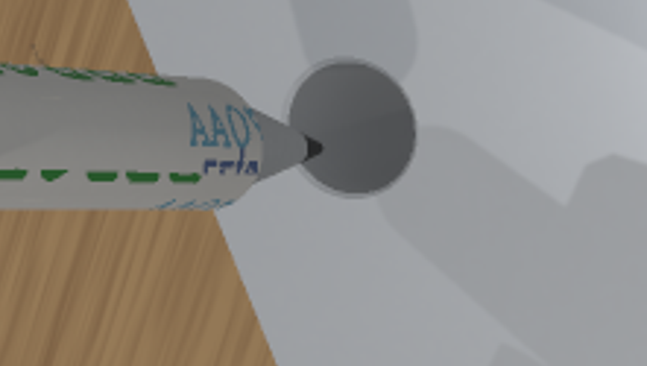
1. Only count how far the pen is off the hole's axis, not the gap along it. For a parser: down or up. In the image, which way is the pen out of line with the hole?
down
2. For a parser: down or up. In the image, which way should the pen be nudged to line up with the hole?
up
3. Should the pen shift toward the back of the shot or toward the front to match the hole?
Toward the back
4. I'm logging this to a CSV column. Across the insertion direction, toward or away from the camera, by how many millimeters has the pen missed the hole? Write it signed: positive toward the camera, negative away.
3.1
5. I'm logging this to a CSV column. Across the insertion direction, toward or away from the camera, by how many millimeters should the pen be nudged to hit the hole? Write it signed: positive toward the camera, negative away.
-3.1
